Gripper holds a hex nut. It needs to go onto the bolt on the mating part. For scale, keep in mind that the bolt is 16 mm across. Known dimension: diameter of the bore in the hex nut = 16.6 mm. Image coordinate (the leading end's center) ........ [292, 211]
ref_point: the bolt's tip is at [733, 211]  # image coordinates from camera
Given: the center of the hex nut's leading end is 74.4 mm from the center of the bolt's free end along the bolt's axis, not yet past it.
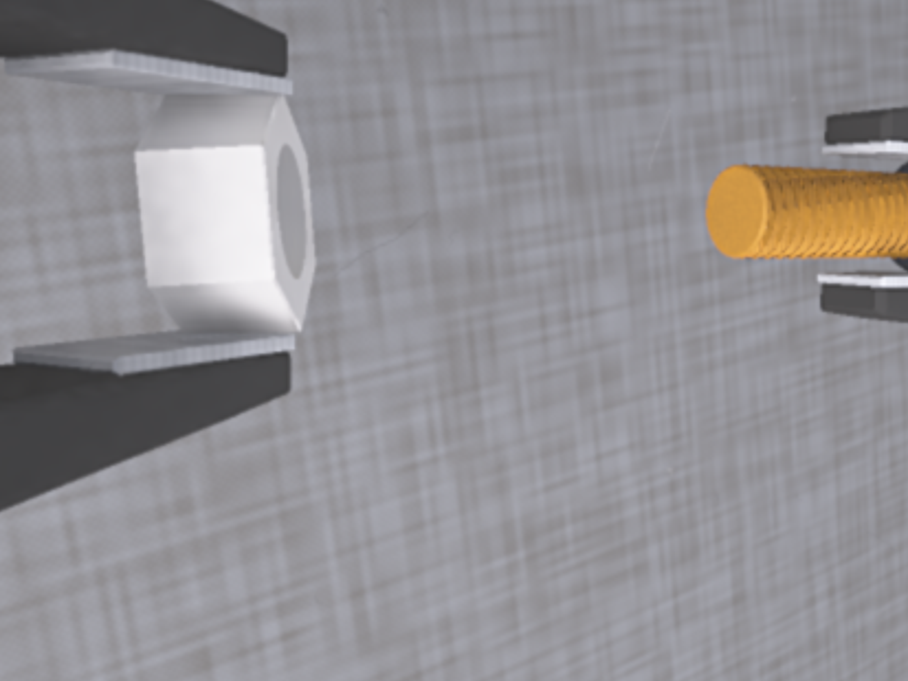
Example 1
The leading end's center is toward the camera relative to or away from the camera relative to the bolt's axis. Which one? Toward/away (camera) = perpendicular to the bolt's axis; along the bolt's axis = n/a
toward
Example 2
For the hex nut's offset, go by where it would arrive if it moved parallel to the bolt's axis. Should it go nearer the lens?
No
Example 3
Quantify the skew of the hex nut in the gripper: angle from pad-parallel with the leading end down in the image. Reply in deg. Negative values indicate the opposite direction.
-4
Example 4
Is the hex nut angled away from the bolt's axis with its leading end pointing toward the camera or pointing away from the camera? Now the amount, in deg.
29° toward
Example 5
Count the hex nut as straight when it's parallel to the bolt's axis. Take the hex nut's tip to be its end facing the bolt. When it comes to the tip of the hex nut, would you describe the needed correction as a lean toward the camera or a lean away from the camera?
Away
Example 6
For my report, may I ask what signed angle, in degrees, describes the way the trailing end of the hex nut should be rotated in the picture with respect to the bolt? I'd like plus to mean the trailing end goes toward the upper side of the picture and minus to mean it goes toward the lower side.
+4°
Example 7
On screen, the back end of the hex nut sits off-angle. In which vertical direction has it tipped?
Down
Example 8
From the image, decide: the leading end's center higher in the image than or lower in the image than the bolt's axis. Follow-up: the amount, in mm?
1.4 mm lower
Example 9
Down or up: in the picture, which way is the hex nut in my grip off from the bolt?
down
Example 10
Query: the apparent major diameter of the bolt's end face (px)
88
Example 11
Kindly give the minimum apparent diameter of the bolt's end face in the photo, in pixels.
56
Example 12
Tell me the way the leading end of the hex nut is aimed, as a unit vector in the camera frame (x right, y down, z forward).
[0.99, -0.06, 0.10]
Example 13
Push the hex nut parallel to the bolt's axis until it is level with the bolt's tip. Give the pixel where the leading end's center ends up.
[753, 220]
